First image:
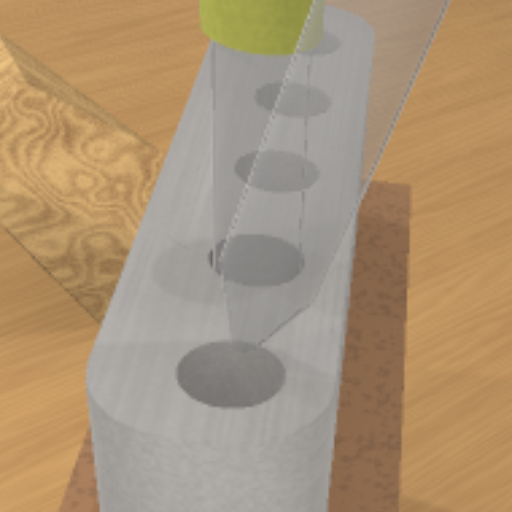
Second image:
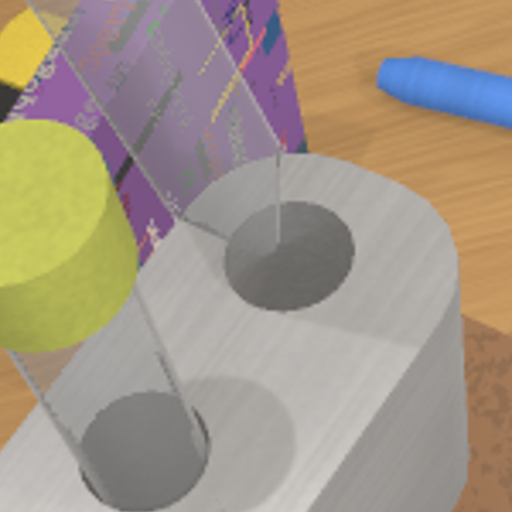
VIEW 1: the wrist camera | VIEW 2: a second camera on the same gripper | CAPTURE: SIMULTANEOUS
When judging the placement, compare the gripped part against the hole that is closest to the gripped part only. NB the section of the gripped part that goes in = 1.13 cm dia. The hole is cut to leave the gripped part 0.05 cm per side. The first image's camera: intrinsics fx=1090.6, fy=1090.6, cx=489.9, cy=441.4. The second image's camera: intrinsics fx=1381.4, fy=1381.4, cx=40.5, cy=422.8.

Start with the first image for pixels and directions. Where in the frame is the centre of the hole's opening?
(231, 373)

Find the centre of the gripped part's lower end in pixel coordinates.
(242, 344)

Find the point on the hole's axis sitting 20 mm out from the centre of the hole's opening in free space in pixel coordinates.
(232, 224)

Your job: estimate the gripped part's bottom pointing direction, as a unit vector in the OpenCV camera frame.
[-0.43, 0.69, 0.59]

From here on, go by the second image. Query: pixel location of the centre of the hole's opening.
(288, 255)

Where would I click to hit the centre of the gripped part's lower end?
(265, 244)

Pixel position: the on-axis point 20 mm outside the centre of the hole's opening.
(256, 124)

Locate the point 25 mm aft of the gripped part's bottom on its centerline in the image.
(146, 52)

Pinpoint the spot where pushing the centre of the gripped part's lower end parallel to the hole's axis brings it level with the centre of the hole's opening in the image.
(270, 263)

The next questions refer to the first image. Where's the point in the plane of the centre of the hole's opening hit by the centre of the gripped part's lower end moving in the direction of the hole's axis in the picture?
(242, 366)

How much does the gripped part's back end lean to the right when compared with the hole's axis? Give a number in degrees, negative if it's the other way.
16

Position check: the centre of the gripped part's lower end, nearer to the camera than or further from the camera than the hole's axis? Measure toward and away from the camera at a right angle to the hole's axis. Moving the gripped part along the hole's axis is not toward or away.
Further
